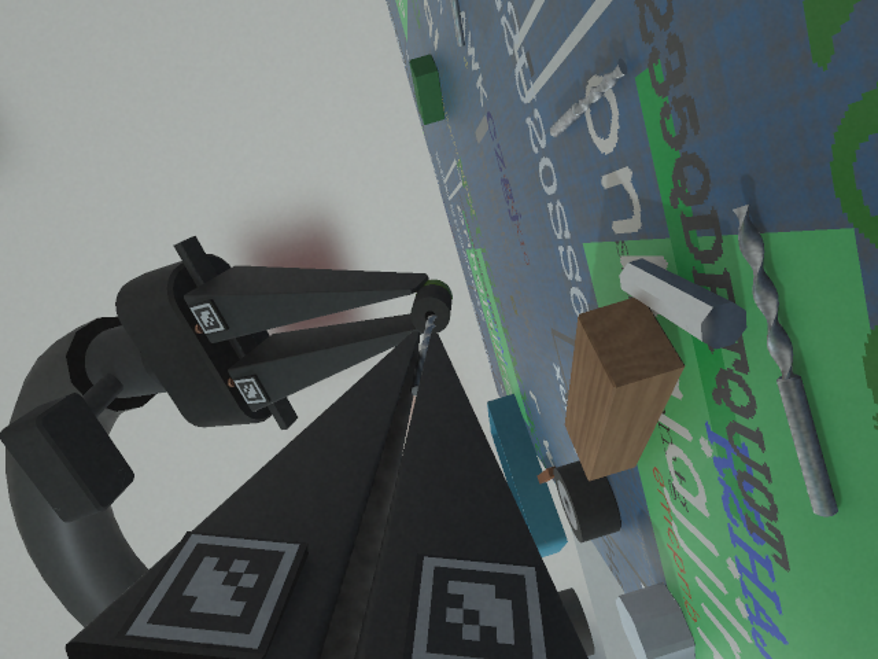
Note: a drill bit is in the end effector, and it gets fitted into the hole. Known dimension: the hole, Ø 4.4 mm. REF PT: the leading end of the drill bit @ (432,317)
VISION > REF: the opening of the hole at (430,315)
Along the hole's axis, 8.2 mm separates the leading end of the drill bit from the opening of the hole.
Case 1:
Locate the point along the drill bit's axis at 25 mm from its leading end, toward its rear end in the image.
(426,343)

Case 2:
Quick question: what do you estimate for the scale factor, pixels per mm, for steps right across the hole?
2.4

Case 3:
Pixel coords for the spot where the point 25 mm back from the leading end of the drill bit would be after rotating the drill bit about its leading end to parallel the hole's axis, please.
(426,345)

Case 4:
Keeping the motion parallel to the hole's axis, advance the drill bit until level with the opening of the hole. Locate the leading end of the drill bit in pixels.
(433,309)

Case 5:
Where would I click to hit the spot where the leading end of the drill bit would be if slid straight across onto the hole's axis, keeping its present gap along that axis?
(428,324)

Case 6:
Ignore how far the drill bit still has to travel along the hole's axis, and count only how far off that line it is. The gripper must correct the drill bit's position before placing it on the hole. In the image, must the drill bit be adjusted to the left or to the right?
To the left

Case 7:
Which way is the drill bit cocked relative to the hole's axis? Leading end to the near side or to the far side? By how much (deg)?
1° to the far side

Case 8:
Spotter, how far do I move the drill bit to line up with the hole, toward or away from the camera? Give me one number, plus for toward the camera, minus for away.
-3.2 mm

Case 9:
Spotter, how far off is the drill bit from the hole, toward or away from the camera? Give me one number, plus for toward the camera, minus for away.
+3.2 mm

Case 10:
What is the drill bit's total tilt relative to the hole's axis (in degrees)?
1
